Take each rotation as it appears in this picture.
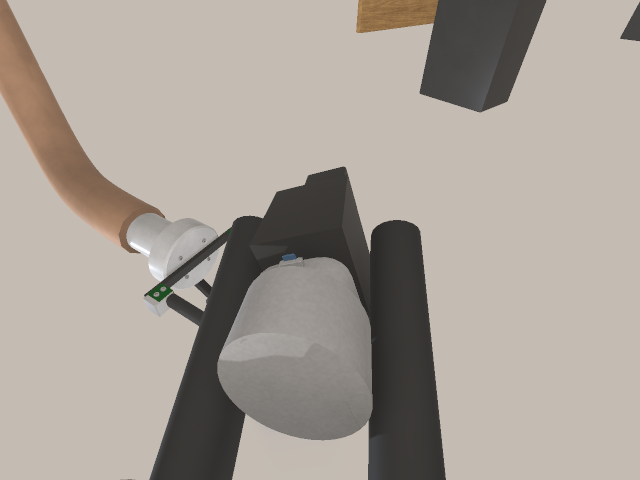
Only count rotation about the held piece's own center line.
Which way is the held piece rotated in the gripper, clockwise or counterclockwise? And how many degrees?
counterclockwise, 15°
